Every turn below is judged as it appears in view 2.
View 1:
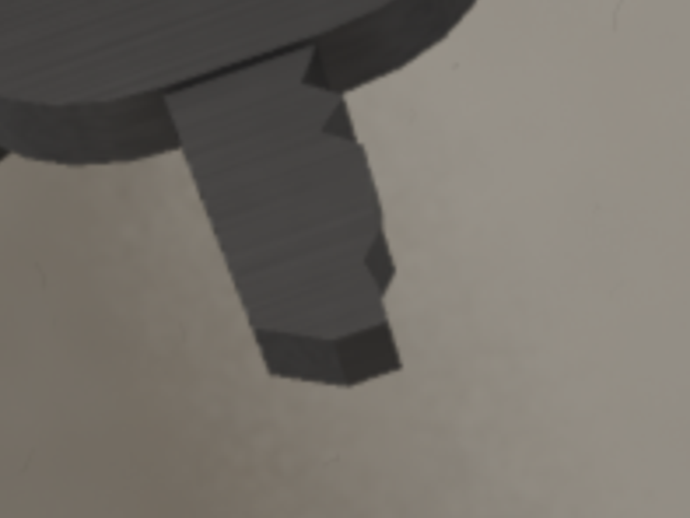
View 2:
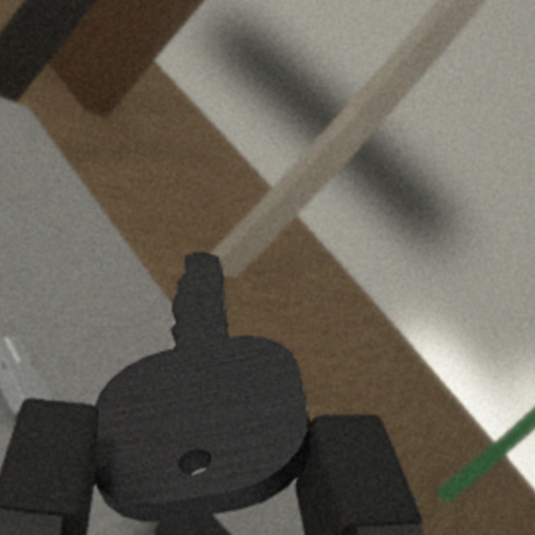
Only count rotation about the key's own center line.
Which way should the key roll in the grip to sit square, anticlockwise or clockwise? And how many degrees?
Clockwise, 20°
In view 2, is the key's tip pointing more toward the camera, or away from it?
Away
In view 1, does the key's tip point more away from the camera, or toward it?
Toward
